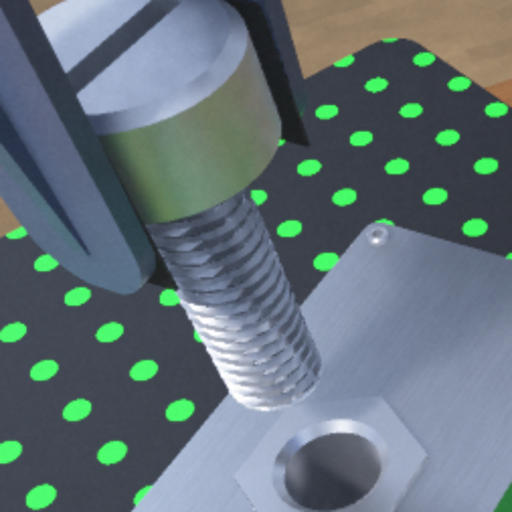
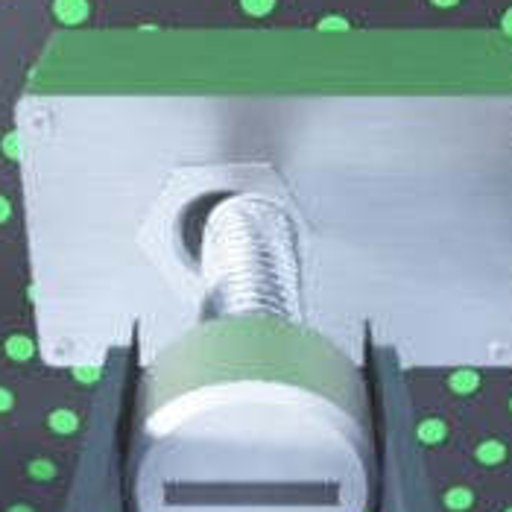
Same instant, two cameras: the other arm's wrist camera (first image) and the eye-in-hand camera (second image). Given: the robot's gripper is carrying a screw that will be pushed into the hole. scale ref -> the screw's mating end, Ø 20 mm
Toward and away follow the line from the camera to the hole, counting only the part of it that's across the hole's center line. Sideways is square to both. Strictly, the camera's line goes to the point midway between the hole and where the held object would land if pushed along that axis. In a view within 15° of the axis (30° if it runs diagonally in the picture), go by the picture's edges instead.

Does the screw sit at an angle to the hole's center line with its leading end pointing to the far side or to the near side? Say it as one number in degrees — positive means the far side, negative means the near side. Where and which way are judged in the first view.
0
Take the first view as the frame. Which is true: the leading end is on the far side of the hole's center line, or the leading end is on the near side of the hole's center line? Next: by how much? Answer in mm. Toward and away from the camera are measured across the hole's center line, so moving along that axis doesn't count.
Far side, 12.6 mm
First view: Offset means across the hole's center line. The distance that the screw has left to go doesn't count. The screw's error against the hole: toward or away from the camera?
Away
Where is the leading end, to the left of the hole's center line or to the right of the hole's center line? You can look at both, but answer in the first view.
Left
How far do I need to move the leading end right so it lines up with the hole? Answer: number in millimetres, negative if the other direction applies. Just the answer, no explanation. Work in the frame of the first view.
2.2
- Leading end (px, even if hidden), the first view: [276, 377]
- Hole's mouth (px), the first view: [330, 465]
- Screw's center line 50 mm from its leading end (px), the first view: [183, 182]
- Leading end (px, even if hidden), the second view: [251, 233]
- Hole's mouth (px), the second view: [225, 236]
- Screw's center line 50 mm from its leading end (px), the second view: [251, 383]
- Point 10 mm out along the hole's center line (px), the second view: [224, 259]
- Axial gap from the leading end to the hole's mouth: 17.6 mm
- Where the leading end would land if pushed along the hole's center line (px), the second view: [251, 193]
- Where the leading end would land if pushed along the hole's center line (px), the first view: [302, 429]
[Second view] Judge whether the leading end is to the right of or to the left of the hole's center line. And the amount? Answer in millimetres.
Right, 5.8 mm
